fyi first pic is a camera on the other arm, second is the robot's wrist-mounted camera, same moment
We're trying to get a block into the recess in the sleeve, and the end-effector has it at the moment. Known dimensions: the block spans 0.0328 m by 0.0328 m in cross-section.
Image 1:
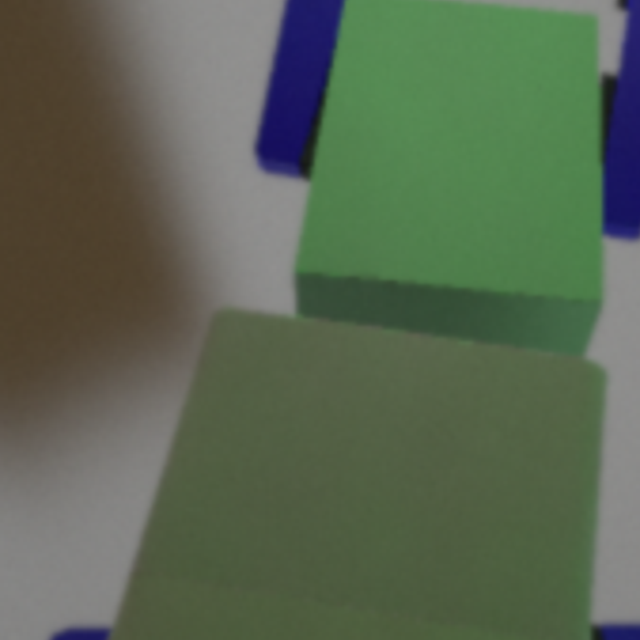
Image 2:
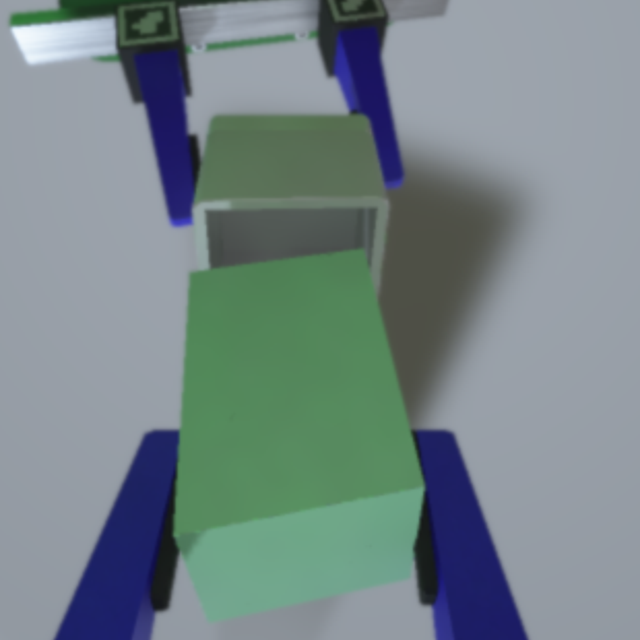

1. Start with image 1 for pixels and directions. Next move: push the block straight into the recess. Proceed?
No. Tilt the block's rear end 4° right and 3° towards the camera, pivoting on its leading end. Twist it 4° clockwise, as seen from its rear end. Move the block 2.0 mm left and 4.0 mm towards the camera. Then push it straight in.
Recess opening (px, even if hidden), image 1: [411, 409]
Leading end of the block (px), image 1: [438, 359]
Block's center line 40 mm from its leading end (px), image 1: [461, 96]
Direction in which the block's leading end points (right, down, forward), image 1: [-0.07, 0.74, -0.66]
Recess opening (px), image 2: [291, 270]
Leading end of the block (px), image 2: [283, 314]
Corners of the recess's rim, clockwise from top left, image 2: [204, 209], [377, 207], [365, 320], [214, 326]
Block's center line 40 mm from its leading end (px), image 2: [305, 539]
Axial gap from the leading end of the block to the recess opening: 7.9 mm
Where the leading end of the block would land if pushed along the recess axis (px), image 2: [283, 284]
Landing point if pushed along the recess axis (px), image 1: [427, 426]

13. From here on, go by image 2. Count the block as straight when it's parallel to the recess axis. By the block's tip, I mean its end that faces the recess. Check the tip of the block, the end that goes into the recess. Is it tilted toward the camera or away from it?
Toward the camera
